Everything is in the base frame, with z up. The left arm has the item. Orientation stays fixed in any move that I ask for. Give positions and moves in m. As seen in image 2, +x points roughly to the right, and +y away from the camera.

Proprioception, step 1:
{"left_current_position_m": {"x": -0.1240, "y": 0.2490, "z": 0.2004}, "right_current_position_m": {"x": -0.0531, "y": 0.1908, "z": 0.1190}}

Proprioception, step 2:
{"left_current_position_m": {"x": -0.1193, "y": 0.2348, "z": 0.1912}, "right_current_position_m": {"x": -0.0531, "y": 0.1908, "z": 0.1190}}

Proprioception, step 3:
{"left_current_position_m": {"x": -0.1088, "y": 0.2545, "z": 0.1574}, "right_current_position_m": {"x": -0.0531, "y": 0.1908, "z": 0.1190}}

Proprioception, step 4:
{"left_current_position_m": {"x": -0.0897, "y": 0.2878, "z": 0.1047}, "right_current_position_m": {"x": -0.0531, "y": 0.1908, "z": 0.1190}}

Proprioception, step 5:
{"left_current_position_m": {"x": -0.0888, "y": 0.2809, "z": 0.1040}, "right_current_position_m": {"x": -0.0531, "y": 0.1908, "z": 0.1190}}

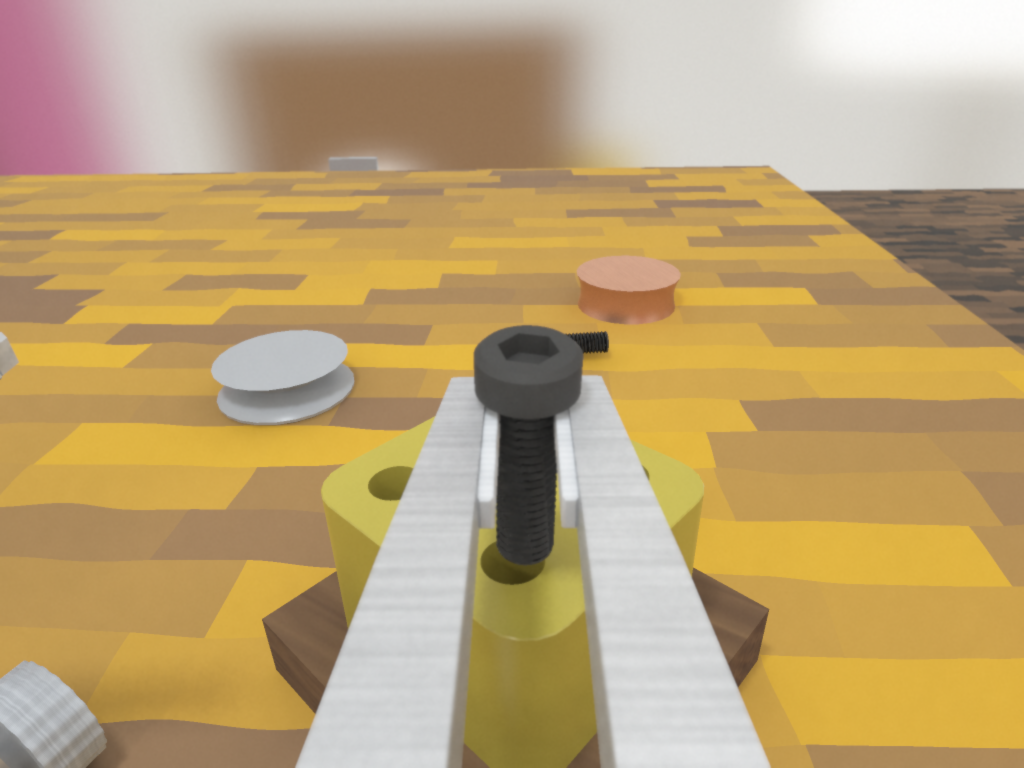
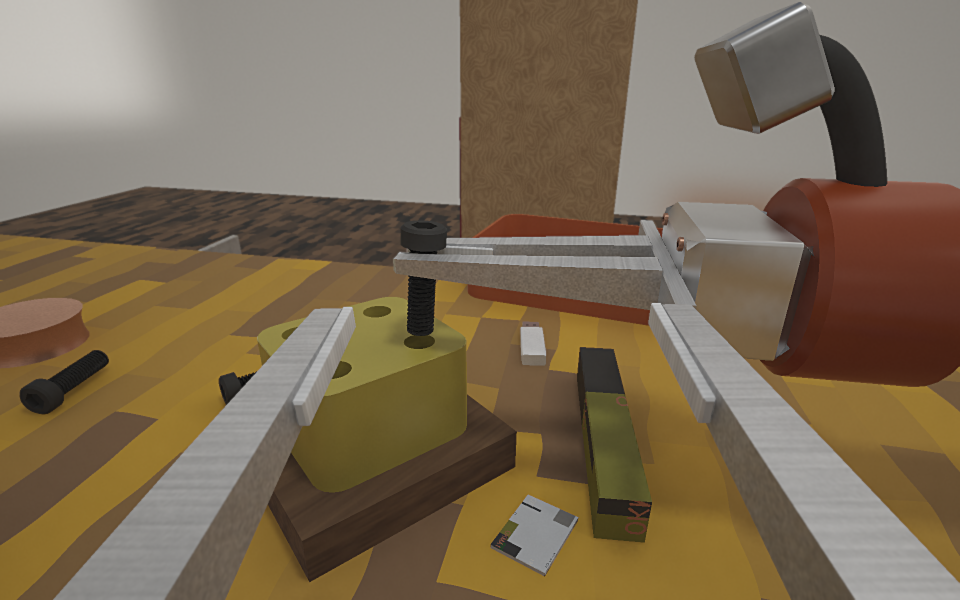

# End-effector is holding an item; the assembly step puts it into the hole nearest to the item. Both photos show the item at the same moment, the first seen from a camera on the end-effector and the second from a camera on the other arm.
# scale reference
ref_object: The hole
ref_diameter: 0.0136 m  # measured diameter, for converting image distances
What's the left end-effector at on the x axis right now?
-0.0888 m
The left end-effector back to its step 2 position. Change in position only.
{"x": -0.0305, "y": -0.0461, "z": 0.0872}
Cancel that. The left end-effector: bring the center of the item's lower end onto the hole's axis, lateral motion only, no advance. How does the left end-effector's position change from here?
{"x": -0.0002, "y": -0.0026, "z": 0.0000}
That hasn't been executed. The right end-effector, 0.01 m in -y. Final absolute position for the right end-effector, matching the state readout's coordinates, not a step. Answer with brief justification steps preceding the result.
Now at {"x": -0.0531, "y": 0.1908, "z": 0.1190}
Move by {"x": 0.0000, "y": -0.0100, "z": 0.0000}
x: -0.0531 + 0.0000 = -0.0531
y: 0.1908 - 0.0100 = 0.1808
z: 0.1190 + 0.0000 = 0.1190
Final answer: {"x": -0.0531, "y": 0.1808, "z": 0.1190}
